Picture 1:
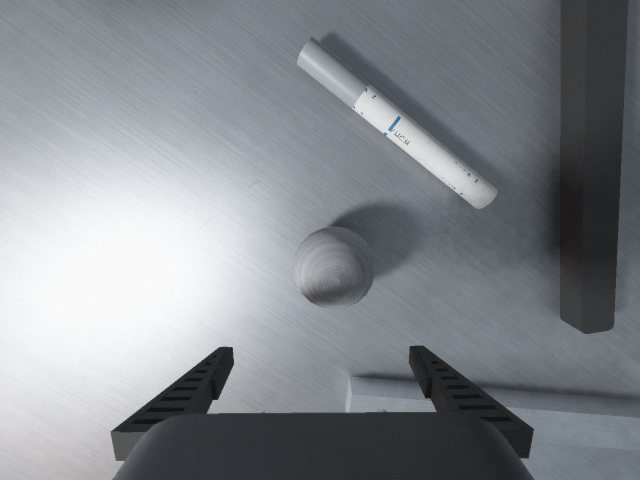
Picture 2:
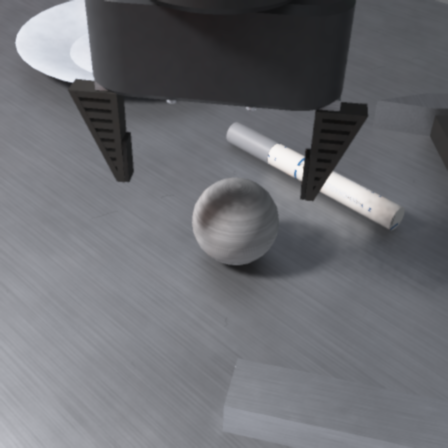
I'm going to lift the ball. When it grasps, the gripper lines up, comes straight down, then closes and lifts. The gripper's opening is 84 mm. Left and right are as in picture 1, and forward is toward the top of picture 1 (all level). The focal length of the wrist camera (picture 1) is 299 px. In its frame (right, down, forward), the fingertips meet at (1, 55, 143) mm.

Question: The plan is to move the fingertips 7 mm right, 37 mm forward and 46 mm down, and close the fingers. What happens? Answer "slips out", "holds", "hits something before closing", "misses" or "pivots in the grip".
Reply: holds
